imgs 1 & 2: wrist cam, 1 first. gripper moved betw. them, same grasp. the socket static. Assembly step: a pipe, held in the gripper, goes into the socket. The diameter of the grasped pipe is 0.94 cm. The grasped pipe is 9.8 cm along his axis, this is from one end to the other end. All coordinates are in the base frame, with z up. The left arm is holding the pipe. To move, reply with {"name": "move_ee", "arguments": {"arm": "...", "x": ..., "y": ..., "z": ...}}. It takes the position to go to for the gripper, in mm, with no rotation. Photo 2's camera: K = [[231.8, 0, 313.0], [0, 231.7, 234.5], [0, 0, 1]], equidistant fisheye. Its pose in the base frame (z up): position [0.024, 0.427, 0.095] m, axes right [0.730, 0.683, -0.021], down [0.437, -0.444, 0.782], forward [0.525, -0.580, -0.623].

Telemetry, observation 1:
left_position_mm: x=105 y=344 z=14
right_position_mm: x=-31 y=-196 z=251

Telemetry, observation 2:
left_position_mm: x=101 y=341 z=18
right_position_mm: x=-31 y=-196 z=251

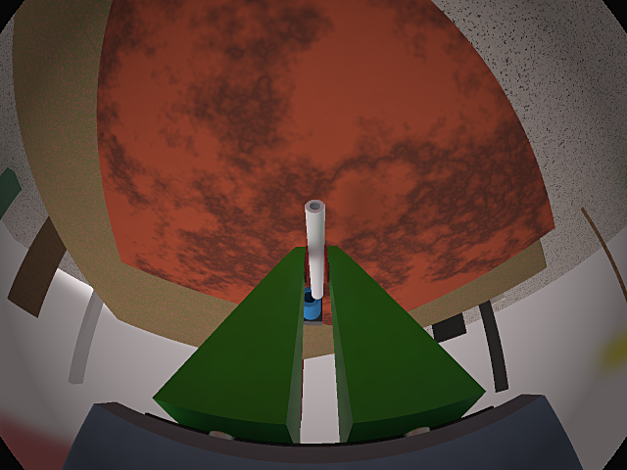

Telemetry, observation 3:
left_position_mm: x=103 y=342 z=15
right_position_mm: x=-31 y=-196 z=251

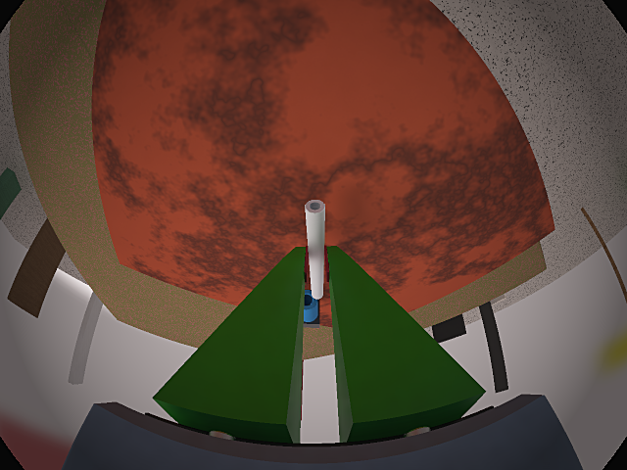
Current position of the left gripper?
x=103 y=342 z=15
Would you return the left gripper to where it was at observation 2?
{"name": "move_ee", "arguments": {"arm": "left", "x": 101, "y": 341, "z": 18}}
